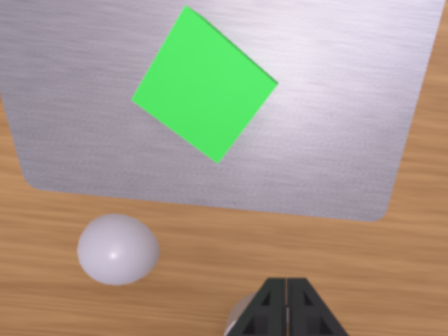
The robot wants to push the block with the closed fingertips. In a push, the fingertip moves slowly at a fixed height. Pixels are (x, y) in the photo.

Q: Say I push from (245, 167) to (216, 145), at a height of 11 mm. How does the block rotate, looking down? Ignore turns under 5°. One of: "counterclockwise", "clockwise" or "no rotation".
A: clockwise
